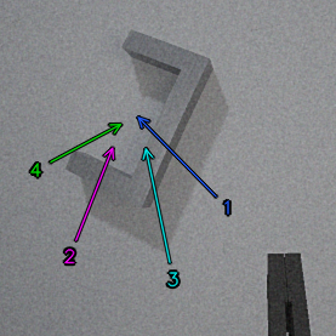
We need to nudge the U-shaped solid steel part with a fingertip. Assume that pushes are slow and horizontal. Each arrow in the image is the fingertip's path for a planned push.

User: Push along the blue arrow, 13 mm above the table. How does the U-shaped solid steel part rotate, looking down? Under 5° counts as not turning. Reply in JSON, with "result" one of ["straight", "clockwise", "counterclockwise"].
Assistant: {"result": "clockwise"}
